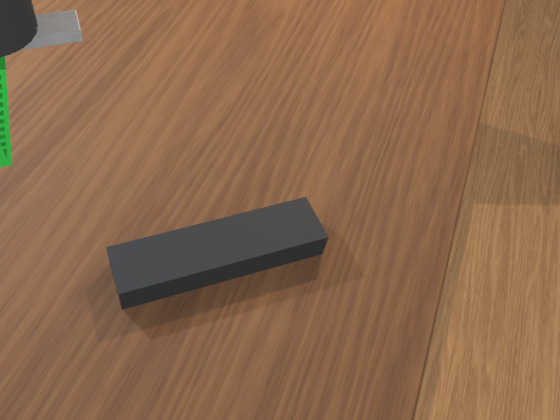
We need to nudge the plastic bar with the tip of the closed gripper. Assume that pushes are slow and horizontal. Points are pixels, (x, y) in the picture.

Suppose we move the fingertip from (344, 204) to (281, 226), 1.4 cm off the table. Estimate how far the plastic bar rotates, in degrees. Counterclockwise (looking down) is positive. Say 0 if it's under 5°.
0
